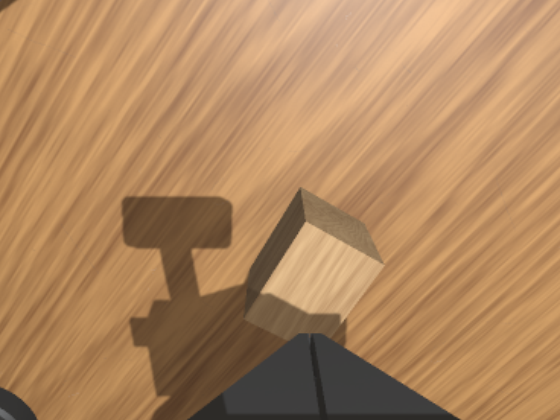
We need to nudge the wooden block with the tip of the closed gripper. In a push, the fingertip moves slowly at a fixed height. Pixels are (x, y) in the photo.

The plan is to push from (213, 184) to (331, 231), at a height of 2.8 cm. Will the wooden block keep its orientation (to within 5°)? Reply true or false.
false
